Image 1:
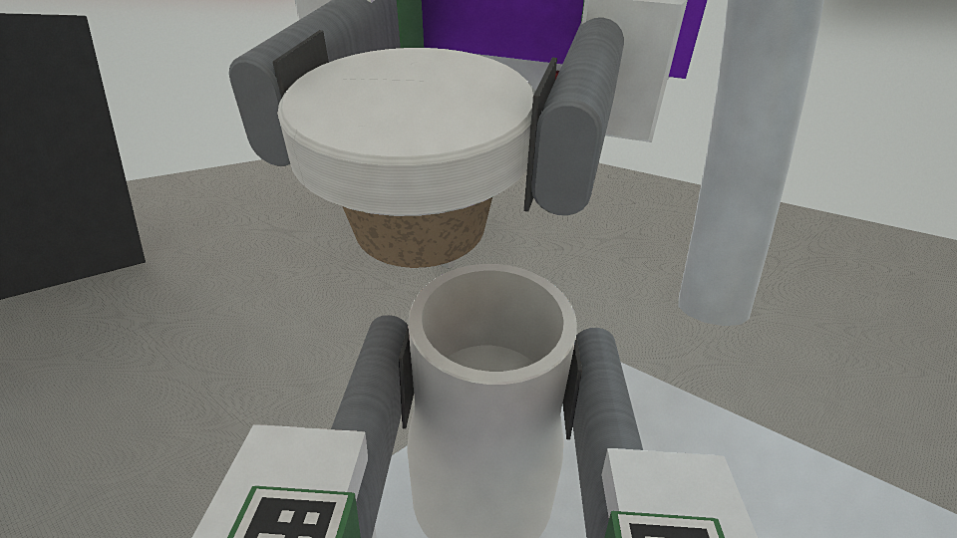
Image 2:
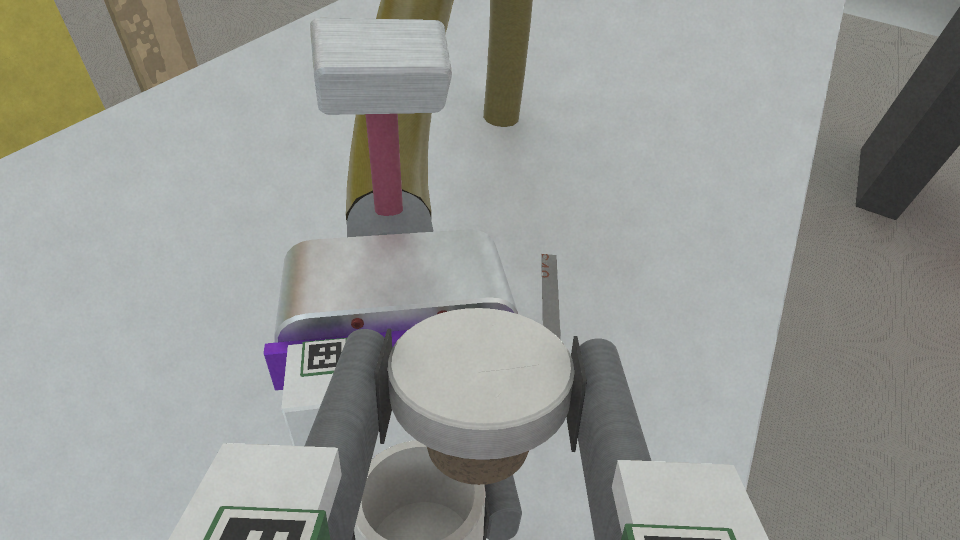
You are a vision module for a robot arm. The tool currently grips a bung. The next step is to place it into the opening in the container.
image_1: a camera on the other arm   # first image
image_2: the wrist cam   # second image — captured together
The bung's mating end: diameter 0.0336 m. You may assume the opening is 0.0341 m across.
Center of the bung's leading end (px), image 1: (420, 224)
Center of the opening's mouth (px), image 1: (492, 316)
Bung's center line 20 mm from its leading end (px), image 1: (414, 143)
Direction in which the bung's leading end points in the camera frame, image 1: [-0.01, 0.74, 0.67]
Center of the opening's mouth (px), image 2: (418, 492)
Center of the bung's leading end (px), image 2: (477, 442)
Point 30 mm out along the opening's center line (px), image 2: (415, 422)
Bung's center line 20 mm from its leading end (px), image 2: (480, 388)
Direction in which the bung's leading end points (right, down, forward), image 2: [-0.03, 0.87, 0.49]
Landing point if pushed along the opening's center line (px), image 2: (476, 494)
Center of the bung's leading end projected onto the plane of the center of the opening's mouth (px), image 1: (424, 301)

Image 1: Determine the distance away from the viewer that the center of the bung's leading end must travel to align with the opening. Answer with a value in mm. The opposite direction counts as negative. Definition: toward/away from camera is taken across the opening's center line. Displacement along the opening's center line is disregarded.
-5

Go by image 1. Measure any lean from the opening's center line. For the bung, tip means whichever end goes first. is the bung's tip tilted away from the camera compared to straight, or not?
yes

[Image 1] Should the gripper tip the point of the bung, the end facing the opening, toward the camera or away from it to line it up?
Toward the camera

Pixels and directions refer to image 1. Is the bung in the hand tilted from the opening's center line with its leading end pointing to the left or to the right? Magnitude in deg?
1° right

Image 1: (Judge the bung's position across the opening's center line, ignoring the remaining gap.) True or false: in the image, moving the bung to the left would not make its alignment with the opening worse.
False

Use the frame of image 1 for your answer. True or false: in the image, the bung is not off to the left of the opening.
False
